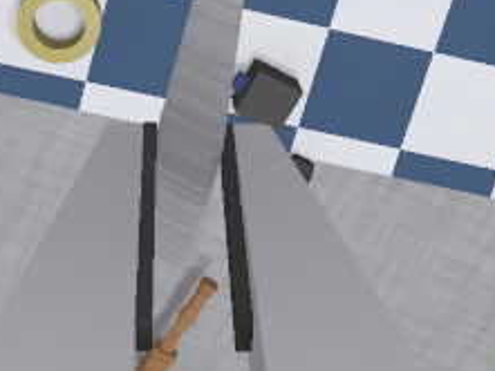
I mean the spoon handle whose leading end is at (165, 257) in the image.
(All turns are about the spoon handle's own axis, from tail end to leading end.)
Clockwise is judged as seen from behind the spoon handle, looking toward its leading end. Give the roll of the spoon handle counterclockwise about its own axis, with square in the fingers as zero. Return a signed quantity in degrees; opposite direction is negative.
-27
